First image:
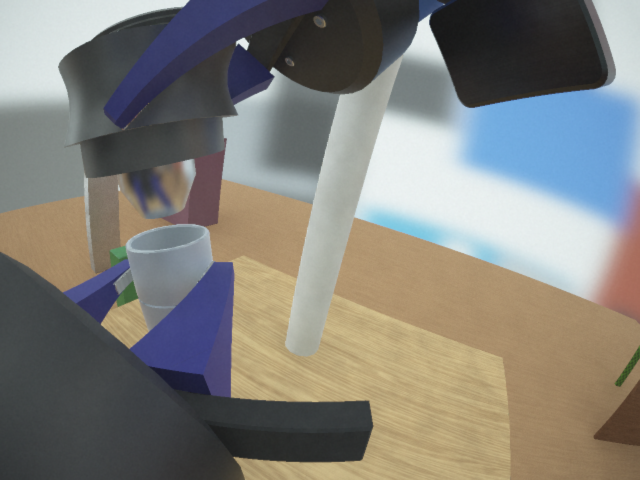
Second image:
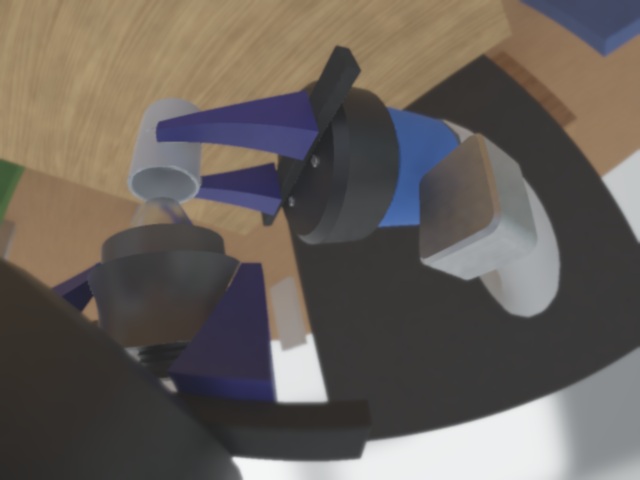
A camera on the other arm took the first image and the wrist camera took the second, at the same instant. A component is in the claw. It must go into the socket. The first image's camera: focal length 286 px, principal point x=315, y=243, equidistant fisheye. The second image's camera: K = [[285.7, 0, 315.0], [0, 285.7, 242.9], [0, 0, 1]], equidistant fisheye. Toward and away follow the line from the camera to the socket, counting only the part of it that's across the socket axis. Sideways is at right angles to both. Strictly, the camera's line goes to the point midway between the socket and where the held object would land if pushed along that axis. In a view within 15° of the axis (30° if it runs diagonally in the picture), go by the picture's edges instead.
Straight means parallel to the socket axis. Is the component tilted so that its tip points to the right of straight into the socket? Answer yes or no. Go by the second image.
no

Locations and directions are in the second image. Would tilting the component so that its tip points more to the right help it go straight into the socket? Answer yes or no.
yes
